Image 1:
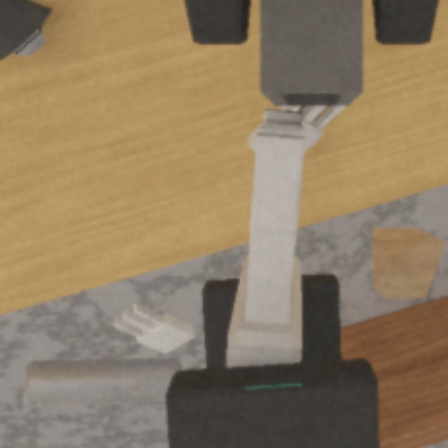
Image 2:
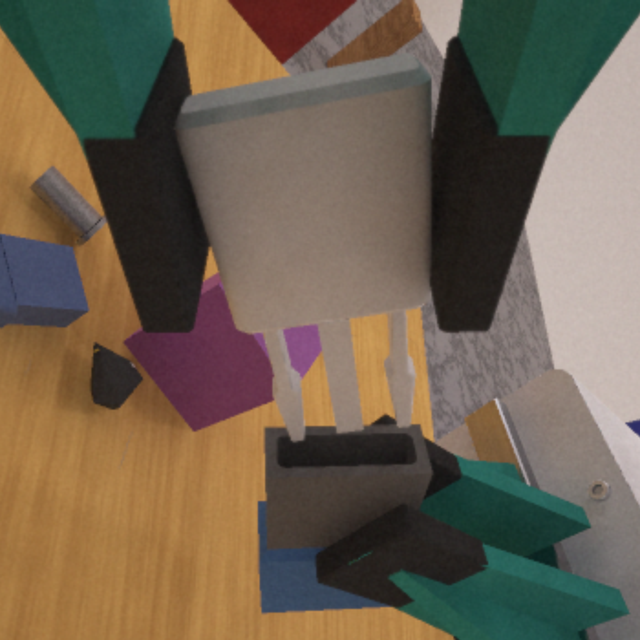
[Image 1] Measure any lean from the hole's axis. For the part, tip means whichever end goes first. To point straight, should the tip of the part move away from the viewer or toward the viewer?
away

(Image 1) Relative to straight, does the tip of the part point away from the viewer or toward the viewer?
toward

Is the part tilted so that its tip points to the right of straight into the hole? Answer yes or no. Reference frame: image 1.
yes

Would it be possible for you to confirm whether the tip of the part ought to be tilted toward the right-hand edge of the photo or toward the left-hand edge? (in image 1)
It ought to be tilted toward the left-hand edge.

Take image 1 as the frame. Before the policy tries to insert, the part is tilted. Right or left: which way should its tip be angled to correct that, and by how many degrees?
Left, 5 degrees

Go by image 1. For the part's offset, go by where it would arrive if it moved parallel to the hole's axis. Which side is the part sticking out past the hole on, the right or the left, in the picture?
left

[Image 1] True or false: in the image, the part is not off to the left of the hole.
False
